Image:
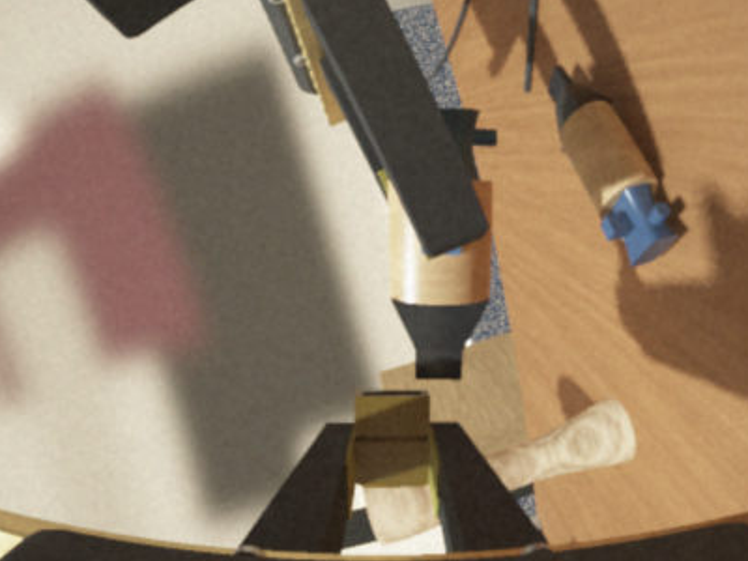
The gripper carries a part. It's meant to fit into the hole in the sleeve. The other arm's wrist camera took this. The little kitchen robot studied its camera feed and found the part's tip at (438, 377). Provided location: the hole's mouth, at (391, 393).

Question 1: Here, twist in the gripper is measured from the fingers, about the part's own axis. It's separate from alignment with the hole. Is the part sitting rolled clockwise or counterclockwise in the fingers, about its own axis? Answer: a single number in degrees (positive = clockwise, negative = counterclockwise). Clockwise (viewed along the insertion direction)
+5
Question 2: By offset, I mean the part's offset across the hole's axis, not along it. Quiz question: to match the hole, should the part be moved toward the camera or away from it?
Toward it
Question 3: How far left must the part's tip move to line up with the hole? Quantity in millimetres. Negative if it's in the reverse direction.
+11.8
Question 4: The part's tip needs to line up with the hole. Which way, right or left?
Left
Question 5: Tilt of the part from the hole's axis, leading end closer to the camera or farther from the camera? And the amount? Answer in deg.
Farther, 16°
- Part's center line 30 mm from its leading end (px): (440, 264)
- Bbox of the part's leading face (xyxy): [415, 374, 460, 380]
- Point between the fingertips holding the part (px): (449, 254)
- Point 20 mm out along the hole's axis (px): (391, 312)
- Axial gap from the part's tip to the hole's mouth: 2.6 mm
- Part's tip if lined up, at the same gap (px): (391, 382)
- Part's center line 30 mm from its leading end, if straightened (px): (437, 262)
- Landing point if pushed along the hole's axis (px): (438, 387)
